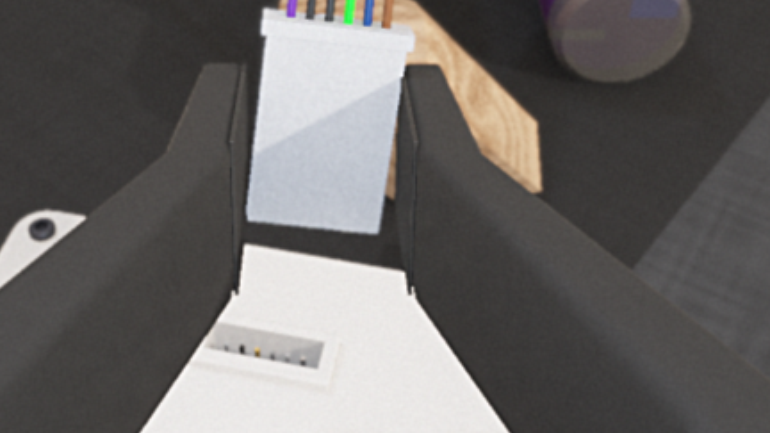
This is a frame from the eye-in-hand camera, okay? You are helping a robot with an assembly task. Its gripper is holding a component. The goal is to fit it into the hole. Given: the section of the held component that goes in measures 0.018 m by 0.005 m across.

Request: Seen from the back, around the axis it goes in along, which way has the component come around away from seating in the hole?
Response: Counterclockwise
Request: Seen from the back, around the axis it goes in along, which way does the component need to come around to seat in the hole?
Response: Clockwise
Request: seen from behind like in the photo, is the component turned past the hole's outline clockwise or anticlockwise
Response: anticlockwise
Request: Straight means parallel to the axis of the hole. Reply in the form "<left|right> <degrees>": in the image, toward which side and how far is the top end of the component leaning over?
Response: right 7.5
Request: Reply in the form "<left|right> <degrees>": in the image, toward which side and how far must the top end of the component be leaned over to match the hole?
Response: left 7.5
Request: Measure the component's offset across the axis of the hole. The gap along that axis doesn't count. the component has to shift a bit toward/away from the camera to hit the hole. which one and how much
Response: away, 3.6 mm
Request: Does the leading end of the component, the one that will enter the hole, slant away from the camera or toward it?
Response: toward
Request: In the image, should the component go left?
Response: Yes
